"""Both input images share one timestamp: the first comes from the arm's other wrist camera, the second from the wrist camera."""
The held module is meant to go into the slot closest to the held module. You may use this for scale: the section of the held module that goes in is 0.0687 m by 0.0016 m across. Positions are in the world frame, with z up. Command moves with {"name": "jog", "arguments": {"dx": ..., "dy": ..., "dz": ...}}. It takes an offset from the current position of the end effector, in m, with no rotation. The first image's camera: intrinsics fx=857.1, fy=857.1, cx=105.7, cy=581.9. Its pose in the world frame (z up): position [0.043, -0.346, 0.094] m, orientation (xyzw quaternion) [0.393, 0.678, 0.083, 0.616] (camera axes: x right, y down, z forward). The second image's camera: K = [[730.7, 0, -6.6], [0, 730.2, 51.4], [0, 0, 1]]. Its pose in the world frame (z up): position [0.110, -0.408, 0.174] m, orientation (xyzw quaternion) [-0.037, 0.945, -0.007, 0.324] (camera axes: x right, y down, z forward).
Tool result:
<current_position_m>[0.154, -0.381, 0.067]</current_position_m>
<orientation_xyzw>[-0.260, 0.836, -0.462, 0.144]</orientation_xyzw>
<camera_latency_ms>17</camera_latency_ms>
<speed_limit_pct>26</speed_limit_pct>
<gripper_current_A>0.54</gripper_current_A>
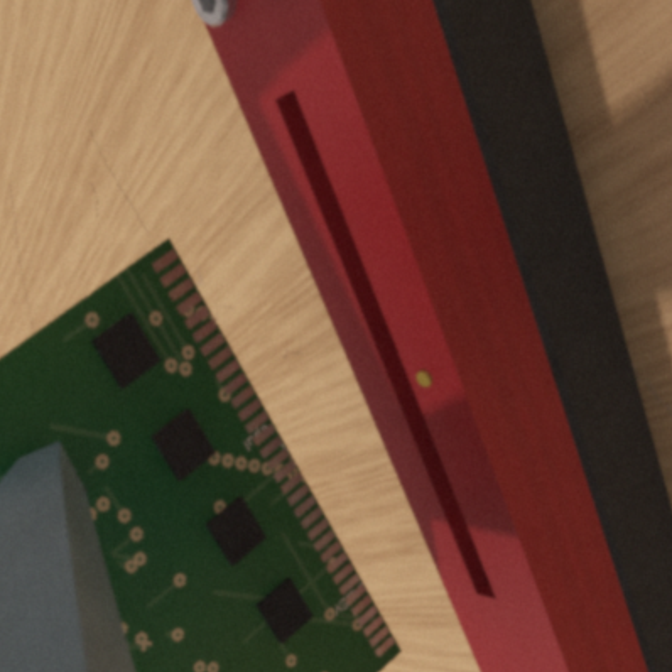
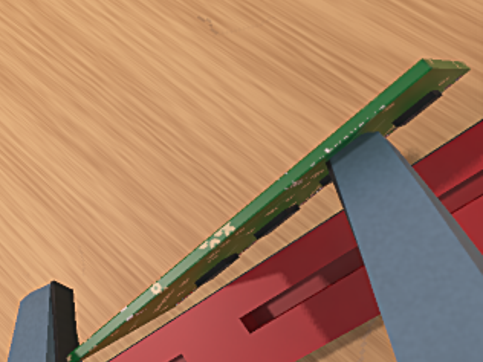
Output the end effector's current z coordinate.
0.067 m
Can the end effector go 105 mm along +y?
{"name": "jog", "arguments": {"dx": 0.000, "dy": 0.105, "dz": 0.000}}
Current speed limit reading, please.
26%
